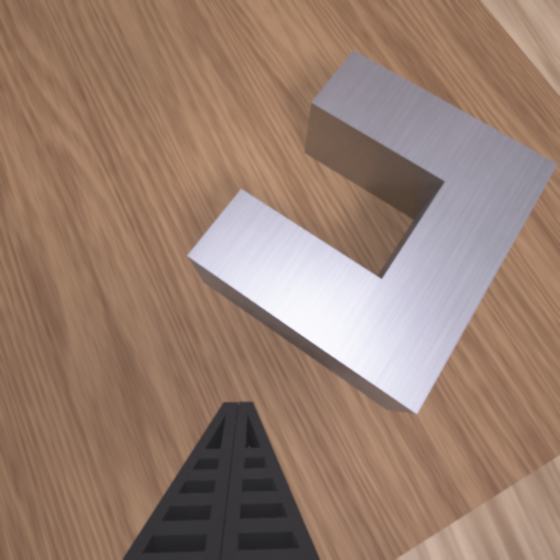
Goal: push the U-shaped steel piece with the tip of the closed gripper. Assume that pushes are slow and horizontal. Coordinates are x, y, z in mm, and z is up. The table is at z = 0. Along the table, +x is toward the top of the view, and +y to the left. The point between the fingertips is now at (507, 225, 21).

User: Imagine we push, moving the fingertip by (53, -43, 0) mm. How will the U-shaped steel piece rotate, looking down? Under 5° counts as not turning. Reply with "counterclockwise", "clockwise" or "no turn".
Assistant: no turn
